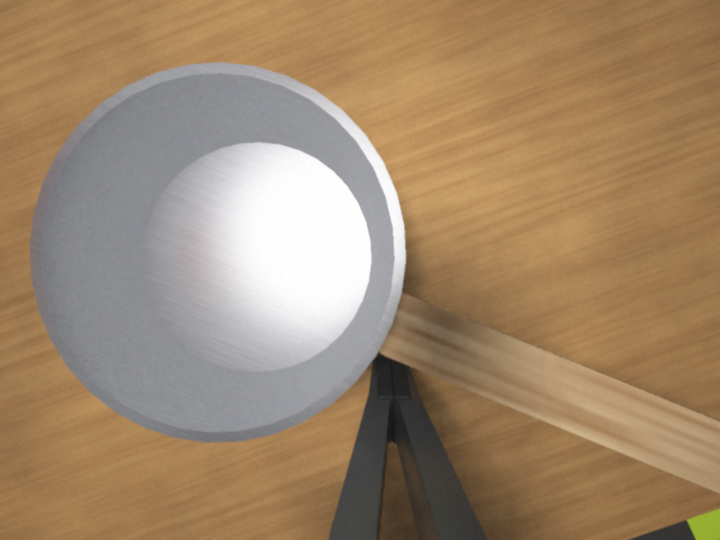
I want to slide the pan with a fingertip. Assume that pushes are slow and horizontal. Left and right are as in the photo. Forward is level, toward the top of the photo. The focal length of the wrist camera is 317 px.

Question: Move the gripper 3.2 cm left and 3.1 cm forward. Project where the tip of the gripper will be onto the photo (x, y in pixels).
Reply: (316, 308)

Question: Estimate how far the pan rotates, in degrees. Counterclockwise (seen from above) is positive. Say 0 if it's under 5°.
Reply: 0

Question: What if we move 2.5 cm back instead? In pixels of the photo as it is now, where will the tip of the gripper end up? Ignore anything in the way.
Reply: (389, 435)

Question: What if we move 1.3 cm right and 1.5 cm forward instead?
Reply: (420, 345)
